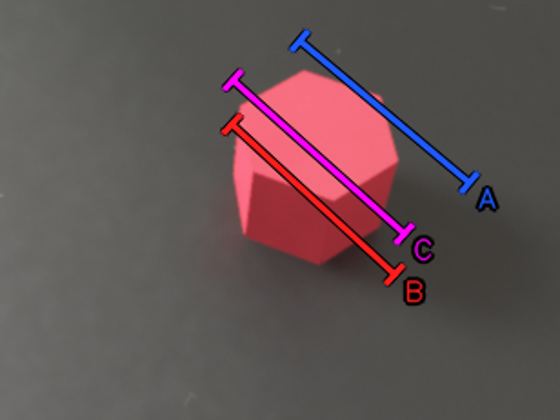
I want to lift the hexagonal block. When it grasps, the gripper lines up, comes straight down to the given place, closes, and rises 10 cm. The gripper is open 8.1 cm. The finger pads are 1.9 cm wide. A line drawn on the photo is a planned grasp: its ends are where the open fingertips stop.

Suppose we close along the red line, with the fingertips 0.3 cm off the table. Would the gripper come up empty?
No.
